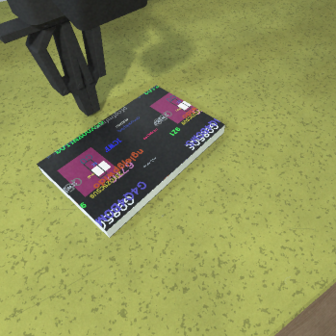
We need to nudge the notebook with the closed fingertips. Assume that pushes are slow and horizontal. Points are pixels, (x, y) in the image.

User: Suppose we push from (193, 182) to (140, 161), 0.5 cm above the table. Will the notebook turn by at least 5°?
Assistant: Yes.
